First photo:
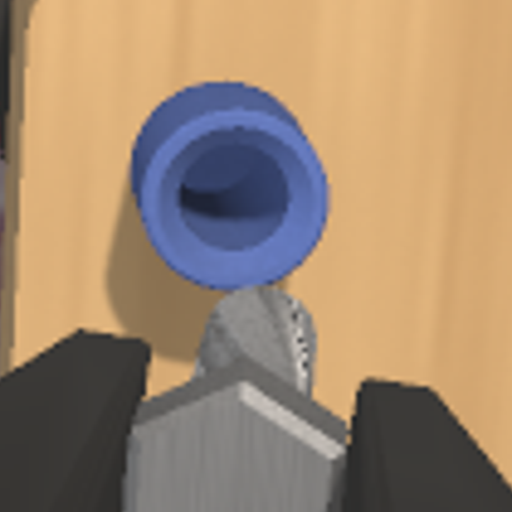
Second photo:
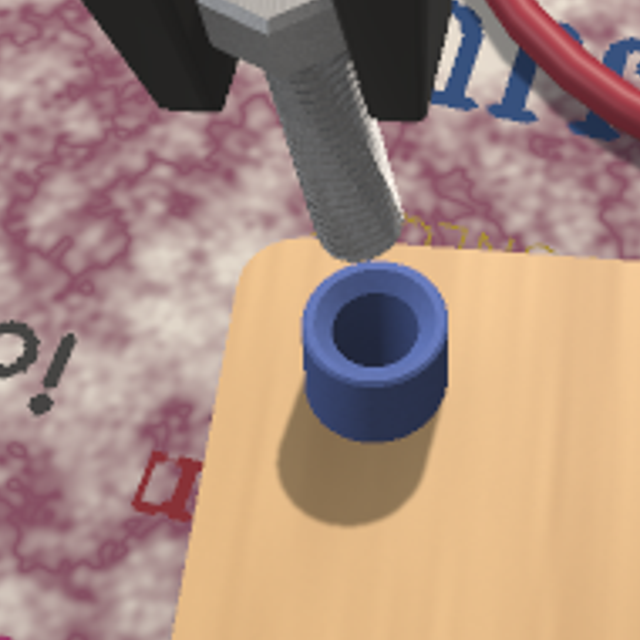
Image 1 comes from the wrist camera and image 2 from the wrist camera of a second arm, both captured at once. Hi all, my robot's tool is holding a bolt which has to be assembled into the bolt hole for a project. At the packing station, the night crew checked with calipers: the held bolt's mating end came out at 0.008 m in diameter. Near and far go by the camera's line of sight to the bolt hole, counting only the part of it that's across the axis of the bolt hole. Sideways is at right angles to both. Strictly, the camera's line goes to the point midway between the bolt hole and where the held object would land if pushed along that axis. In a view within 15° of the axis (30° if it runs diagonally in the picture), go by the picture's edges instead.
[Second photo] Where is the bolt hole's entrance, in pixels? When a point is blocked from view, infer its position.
[375, 320]

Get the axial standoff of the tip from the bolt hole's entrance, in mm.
22.1

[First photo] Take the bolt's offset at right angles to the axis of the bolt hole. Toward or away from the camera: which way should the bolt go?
Toward the camera

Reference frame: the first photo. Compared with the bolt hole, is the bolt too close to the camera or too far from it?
Too far

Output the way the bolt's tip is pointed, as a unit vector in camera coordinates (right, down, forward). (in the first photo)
[-0.03, -0.31, 0.95]

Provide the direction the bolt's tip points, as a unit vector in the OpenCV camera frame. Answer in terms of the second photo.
[0.08, 0.69, 0.72]

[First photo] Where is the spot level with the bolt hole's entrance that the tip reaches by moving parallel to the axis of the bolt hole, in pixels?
[226, 256]

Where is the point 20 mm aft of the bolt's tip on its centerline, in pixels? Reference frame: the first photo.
[246, 421]

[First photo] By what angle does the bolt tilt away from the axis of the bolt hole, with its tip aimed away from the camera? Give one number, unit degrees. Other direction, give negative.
4.8

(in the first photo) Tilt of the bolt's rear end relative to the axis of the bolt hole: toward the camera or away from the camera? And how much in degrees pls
4.8° toward

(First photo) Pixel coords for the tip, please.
[260, 338]

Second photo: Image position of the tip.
[361, 228]

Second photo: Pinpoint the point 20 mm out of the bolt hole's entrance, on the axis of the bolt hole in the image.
[372, 203]

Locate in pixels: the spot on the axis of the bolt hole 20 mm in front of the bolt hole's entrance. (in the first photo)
[267, 271]

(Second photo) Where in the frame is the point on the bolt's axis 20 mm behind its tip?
[319, 89]

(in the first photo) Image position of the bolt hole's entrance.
[236, 203]

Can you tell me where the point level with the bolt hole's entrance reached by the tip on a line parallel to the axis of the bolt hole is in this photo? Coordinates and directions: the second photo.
[364, 358]

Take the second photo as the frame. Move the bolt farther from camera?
Yes

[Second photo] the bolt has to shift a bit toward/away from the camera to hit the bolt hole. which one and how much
away, 4.2 mm

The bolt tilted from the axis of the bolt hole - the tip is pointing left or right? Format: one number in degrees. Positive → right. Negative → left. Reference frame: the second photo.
9.1

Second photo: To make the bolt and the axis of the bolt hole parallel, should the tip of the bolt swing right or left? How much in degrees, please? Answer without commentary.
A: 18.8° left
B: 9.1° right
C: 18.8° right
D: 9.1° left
D
